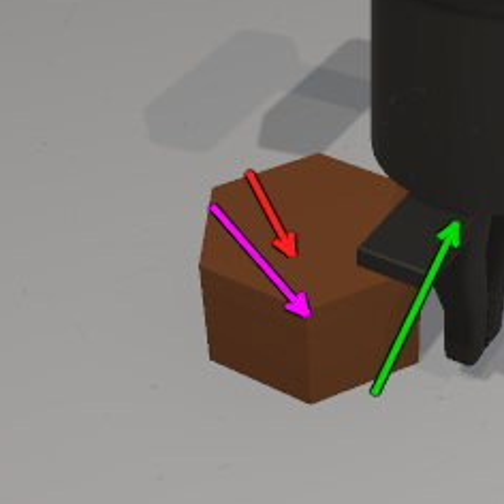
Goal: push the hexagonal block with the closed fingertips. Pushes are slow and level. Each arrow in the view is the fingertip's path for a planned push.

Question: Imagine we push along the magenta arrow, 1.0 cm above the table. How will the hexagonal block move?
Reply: It slides, and turns counterclockwise by about 35° (seen from above).
